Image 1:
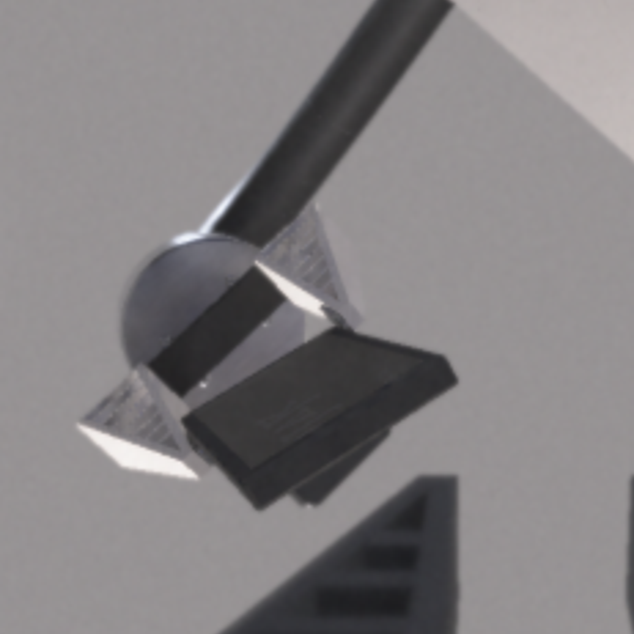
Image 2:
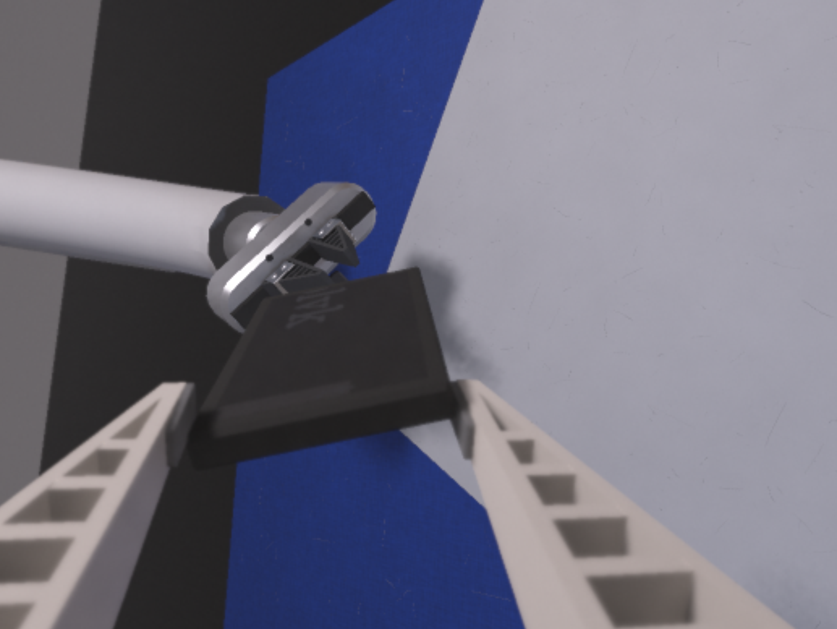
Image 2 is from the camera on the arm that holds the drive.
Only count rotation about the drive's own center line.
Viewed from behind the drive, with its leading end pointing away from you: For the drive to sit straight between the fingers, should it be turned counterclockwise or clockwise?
clockwise
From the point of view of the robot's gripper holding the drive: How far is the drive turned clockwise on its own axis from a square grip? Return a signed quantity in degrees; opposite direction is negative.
-13
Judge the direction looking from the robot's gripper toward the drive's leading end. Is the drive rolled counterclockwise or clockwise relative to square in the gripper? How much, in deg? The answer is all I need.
13° counterclockwise
